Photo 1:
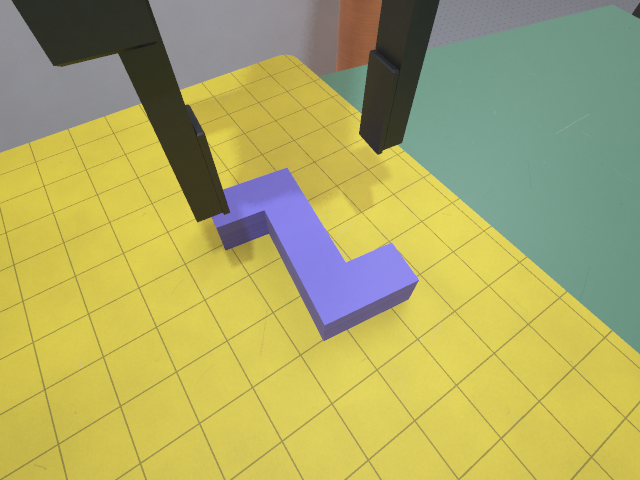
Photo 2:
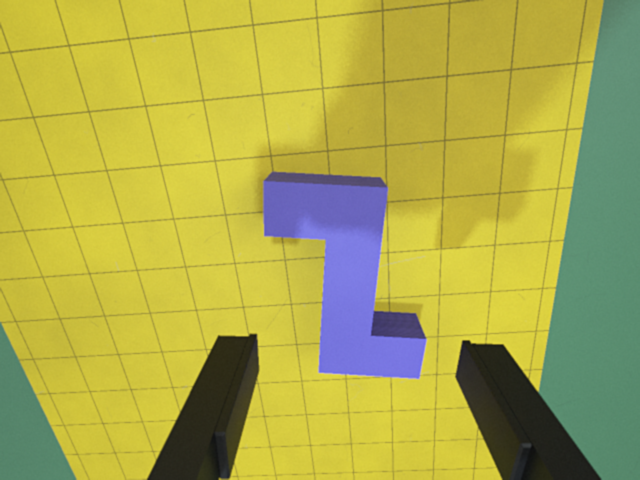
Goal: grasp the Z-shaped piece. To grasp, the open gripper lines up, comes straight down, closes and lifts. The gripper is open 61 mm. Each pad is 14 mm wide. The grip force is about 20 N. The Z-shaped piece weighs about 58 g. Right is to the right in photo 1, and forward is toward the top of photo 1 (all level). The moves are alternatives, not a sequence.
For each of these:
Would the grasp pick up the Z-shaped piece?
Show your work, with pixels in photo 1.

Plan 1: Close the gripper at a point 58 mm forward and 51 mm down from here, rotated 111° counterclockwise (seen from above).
Open fingertips: (268, 137) and (346, 185)
Their height above the table: 12 mm
Way in: clear.
Between the pads: nothing. They close 10 mm to the side of it.
Answer: No

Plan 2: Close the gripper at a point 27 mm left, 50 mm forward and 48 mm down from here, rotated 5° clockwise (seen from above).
Open fingertips: (206, 182) and (308, 152)
Their height above the table: 15 mm
Way in: clear.
Between the pads: nothing. They close 5 mm to the side of it.
Answer: No
